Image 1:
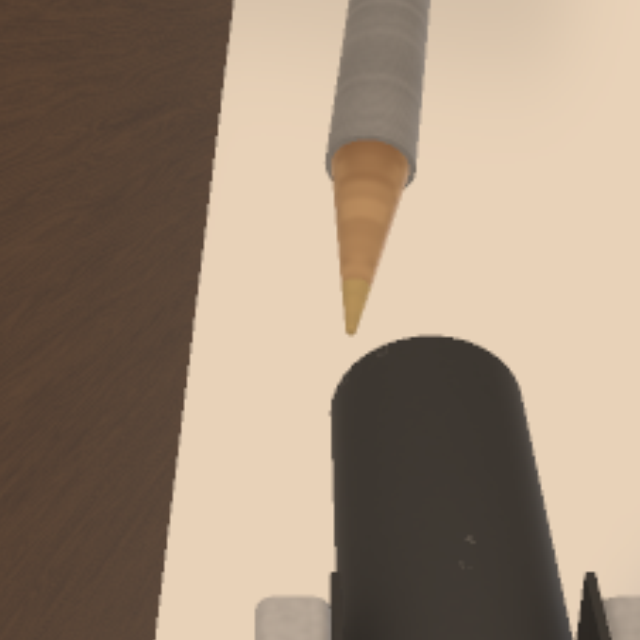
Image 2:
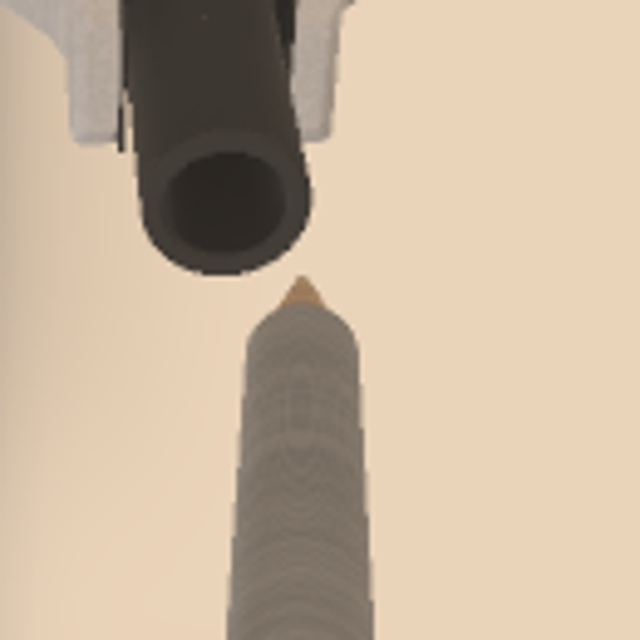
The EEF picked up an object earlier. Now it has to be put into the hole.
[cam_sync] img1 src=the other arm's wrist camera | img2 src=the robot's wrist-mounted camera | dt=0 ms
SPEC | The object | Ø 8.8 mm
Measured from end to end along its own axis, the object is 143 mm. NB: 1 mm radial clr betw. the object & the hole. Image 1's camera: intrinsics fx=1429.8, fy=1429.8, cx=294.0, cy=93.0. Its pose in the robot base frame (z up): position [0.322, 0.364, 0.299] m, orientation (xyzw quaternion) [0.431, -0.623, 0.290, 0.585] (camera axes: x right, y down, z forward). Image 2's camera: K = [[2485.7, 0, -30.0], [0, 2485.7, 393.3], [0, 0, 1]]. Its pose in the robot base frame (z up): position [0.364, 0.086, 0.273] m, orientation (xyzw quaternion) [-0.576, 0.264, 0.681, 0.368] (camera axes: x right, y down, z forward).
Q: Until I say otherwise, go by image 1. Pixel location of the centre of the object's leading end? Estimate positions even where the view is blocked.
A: (350, 332)
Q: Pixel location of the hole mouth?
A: (426, 408)
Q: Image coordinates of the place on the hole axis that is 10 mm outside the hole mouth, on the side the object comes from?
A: (416, 330)
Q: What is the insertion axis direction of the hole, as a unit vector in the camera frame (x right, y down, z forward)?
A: [0.00, 0.48, -0.88]
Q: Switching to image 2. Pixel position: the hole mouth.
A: (226, 207)
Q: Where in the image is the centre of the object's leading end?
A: (302, 279)
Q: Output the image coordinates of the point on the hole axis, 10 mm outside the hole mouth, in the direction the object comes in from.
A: (236, 268)
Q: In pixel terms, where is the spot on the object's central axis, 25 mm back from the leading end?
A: (301, 380)
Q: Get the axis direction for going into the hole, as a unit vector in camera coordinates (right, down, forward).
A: [0.00, -0.59, 0.81]
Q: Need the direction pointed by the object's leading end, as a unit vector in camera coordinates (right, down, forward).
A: [0.13, -0.35, 0.93]
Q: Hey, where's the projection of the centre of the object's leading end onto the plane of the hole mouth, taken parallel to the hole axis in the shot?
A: (289, 213)
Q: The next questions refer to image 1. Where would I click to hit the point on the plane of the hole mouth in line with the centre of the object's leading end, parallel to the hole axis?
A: (355, 415)
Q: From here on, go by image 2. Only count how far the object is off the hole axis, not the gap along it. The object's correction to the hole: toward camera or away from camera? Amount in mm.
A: Toward camera, 2 mm.
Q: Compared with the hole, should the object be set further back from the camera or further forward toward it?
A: Further forward
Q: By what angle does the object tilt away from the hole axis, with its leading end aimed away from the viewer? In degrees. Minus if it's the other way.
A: 17
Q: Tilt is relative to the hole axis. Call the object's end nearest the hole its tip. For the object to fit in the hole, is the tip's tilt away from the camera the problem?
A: Yes
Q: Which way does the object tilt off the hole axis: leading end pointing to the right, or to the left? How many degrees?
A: Right, 4°
